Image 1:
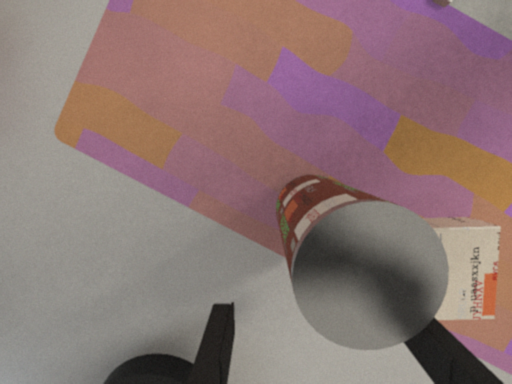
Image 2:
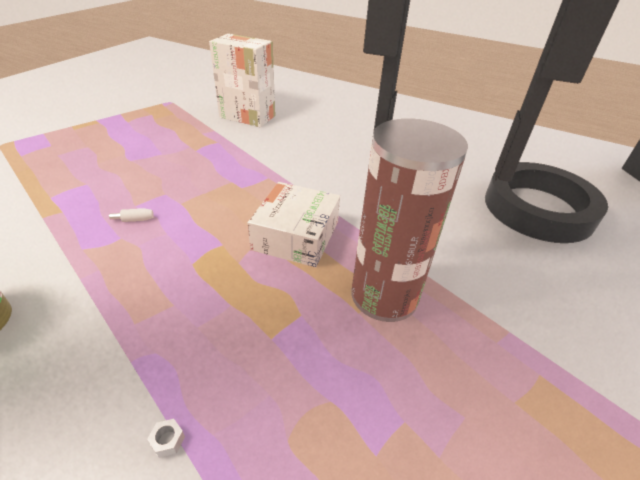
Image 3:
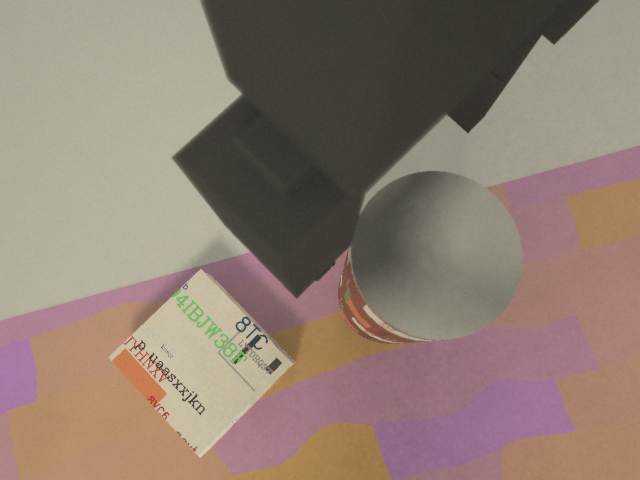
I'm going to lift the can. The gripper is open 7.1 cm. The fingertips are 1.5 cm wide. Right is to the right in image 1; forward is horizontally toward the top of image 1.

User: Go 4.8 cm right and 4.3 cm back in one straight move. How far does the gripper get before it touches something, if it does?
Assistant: All the way
